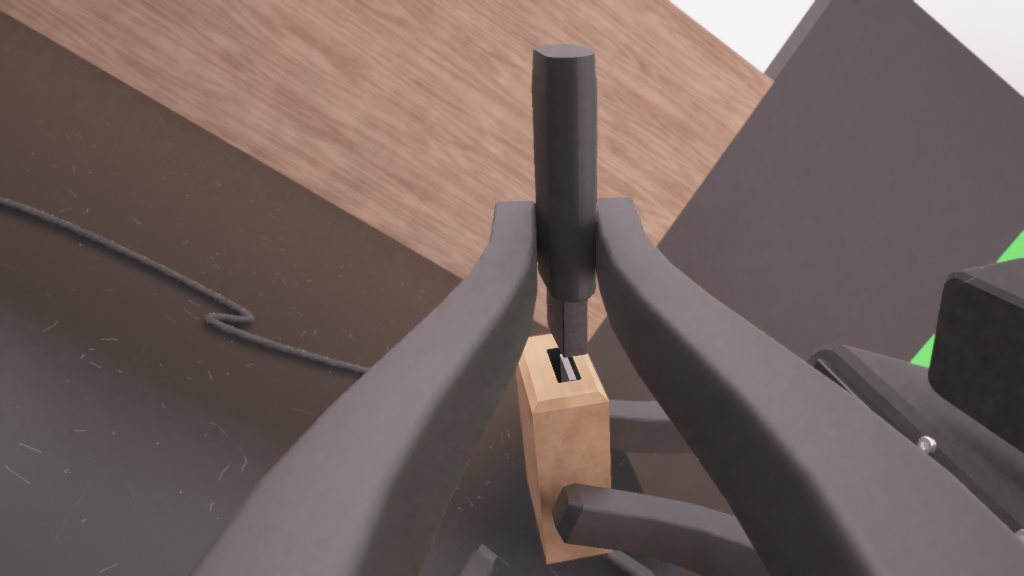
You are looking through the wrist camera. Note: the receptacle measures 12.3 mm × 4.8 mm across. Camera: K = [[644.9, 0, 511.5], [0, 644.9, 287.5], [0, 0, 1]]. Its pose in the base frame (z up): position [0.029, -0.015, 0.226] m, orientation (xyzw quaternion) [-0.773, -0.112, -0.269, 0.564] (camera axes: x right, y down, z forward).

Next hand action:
Swing the held USB stick's tail end 2.2° left, pivoting on its tip. Roll it 3.3° clockwise, as seen from its tail end. Move the held USB stick 1 mm left and 7 mm farther from the camera. Then guide it straight in.
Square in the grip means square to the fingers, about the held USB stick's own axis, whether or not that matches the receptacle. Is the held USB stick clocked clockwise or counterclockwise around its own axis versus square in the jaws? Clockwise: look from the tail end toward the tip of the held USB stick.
counterclockwise
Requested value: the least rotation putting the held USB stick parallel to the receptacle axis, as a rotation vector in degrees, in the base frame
[0, -2, 0]
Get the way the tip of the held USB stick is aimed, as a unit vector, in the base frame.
[0.60, 0.13, -0.79]
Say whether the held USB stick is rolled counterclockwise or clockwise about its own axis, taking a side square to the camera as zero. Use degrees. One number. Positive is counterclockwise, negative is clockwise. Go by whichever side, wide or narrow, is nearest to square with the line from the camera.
15.4
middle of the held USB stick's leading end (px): [566, 339]
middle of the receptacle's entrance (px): [563, 363]
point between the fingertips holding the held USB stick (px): [563, 222]
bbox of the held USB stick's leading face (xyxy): [547, 321, 587, 358]
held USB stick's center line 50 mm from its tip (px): [563, 58]
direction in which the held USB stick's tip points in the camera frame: [0.05, 0.88, 0.47]
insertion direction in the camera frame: [0.09, 0.88, 0.47]
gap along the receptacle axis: 10 mm
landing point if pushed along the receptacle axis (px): [569, 384]
